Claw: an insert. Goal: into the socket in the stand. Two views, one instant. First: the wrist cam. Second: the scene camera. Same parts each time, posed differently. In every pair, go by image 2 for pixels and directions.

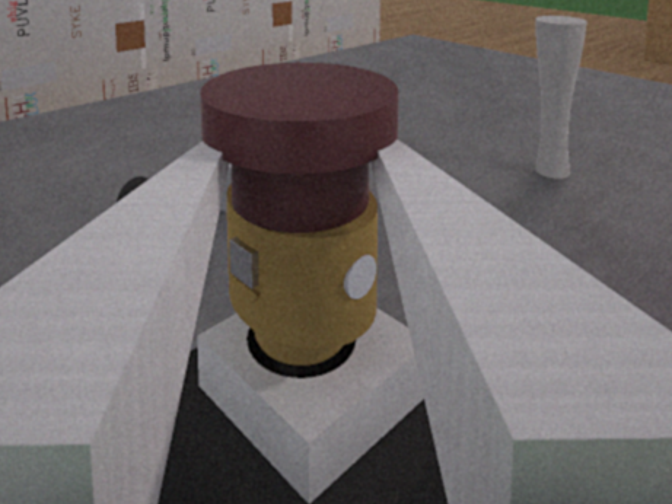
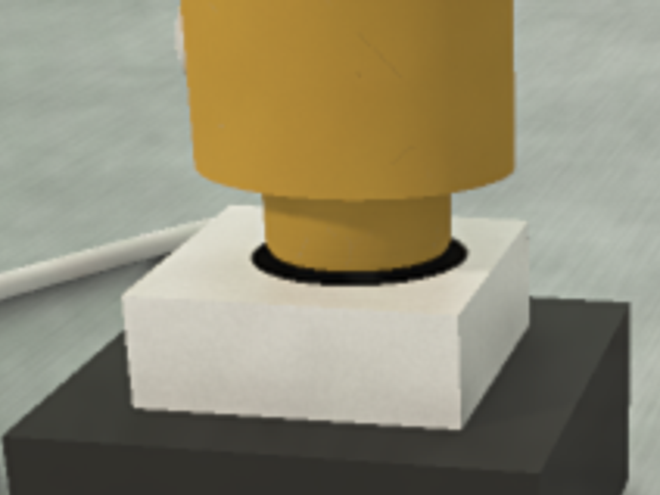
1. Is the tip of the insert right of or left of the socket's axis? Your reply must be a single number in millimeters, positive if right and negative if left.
0
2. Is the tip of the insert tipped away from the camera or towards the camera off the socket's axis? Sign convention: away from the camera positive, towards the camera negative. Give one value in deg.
0
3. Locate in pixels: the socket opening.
(359, 254)
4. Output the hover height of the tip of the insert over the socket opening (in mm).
1 mm

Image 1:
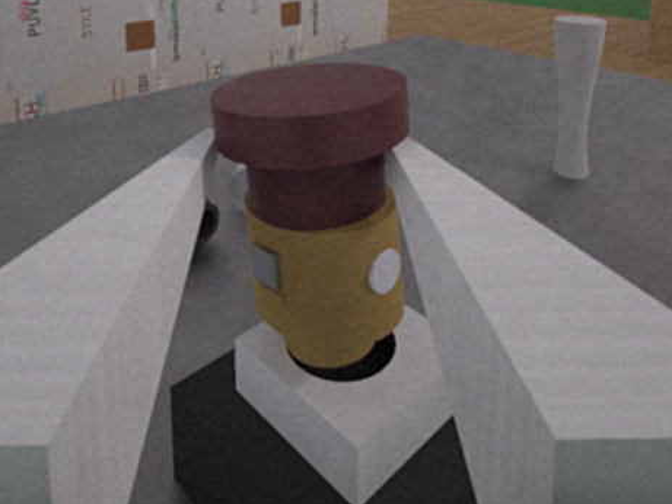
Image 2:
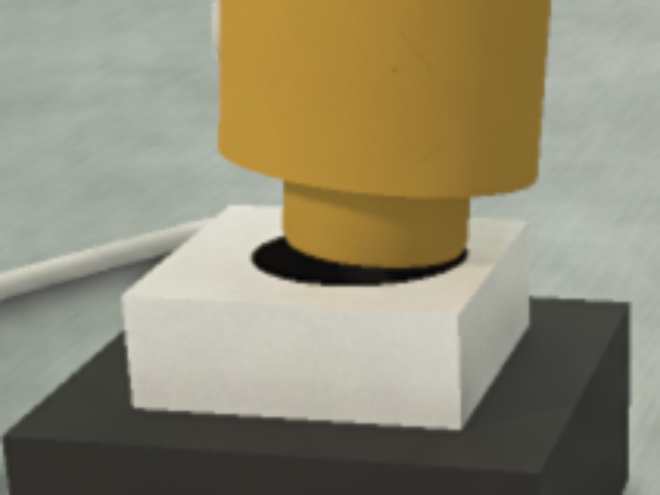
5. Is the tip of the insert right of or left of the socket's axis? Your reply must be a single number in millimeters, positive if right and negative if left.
+2
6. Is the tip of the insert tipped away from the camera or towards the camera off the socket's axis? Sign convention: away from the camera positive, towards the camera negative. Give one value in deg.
-1
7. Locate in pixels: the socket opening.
(359, 254)
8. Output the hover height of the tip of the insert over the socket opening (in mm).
1 mm

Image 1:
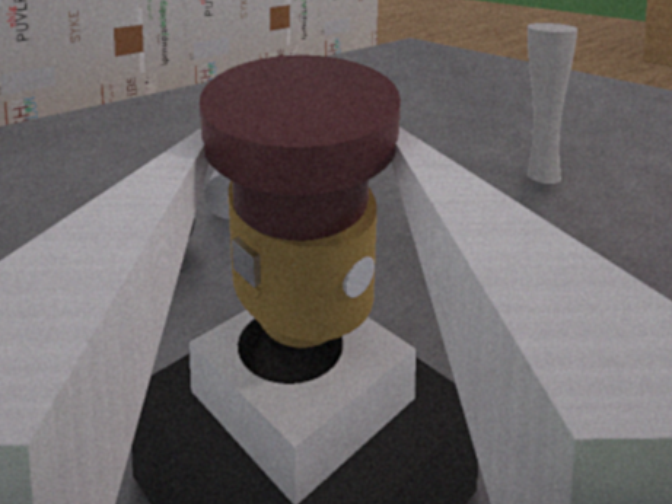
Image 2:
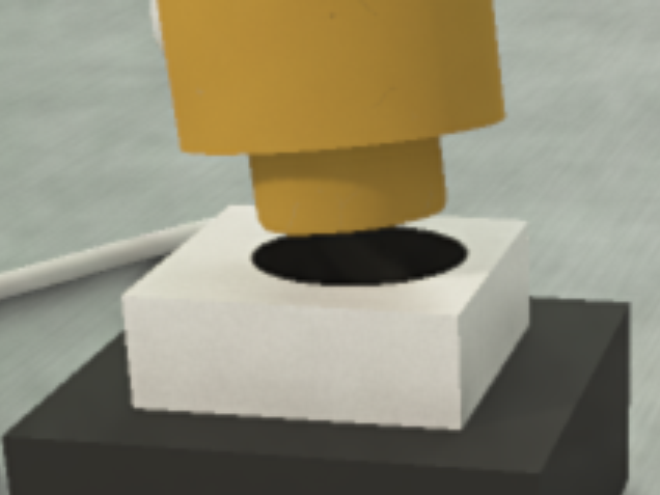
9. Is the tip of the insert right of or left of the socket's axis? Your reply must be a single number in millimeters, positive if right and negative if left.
-1
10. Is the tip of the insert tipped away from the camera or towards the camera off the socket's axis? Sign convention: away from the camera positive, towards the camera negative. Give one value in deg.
-8
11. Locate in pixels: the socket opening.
(359, 254)
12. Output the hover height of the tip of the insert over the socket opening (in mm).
7 mm

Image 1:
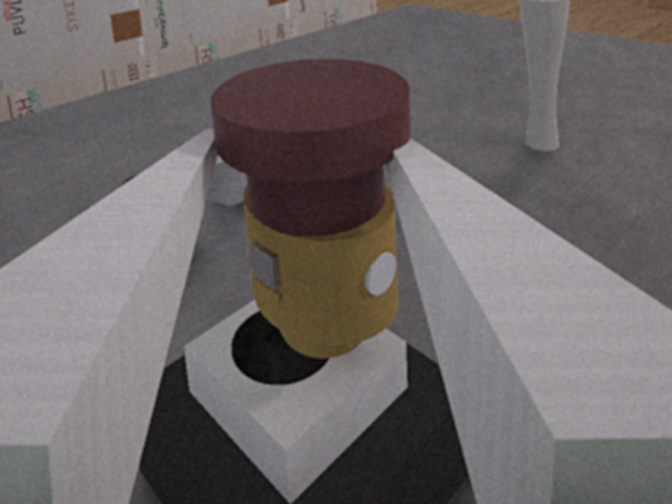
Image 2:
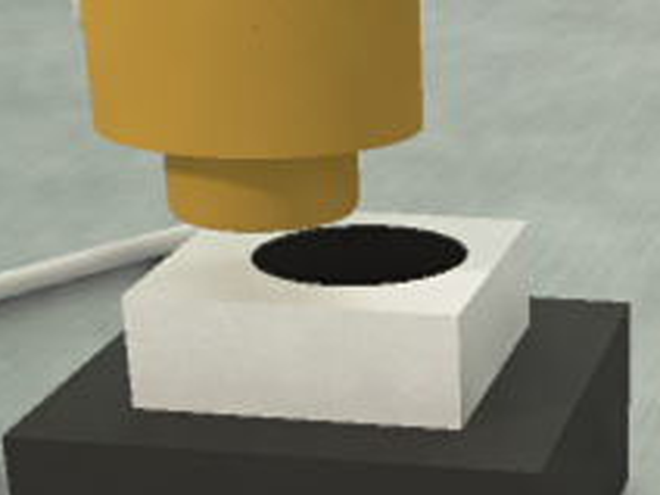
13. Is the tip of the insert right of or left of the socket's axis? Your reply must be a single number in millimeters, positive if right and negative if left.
-14
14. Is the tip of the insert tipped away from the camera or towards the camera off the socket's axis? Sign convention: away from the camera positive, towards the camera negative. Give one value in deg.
0
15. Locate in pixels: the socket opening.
(359, 254)
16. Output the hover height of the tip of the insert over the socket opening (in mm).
9 mm

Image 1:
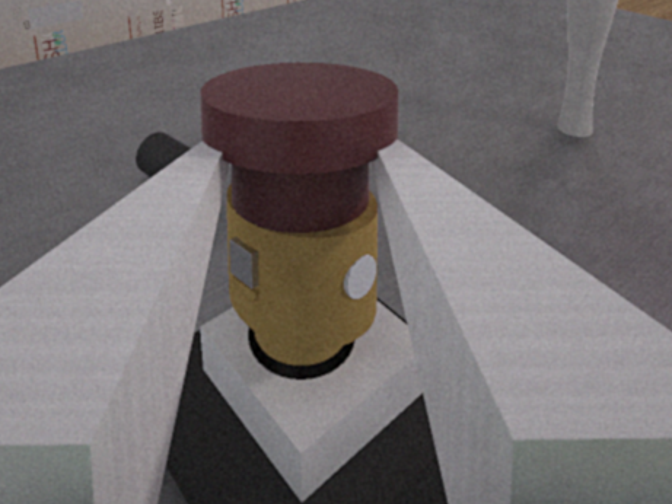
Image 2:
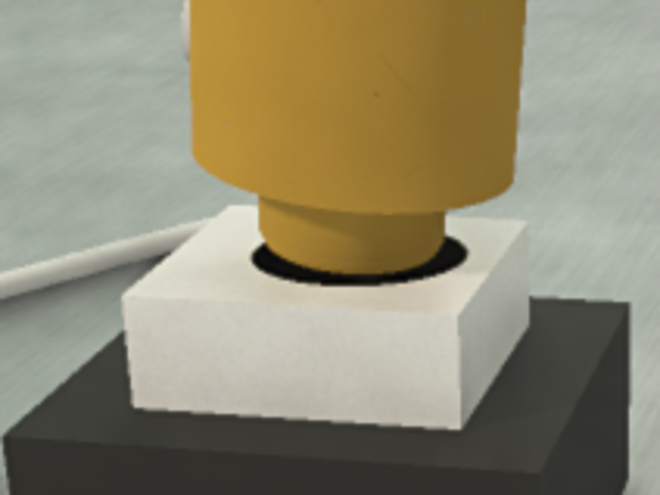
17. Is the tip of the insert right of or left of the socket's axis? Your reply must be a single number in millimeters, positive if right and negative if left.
-1
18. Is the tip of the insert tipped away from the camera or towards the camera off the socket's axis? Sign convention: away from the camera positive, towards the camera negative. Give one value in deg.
+7
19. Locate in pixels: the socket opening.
(359, 254)
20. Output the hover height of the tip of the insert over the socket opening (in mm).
2 mm
